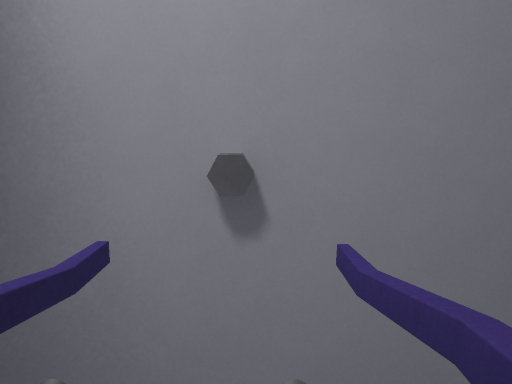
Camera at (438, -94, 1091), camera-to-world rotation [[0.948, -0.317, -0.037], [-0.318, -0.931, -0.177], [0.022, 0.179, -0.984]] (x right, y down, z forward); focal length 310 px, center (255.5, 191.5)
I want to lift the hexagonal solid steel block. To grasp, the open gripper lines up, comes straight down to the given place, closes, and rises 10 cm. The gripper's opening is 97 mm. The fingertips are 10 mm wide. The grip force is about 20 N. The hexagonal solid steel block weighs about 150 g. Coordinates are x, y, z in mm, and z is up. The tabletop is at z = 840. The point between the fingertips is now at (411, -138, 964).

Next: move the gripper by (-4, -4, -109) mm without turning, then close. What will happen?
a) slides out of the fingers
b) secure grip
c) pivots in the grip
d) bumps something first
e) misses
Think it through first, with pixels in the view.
Open fingertips: (169, 205) and (294, 207)
Their height above the table: 15 mm
Way in: clear.
Between the pads: nothing. They close 5 mm to the side of it.
Answer: e

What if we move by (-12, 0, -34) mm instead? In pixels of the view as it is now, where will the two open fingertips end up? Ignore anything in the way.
(117, 235) and (297, 237)

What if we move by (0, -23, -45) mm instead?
(159, 258) and (325, 260)

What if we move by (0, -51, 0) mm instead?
(154, 353) and (366, 353)

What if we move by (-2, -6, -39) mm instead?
(141, 236) and (316, 238)
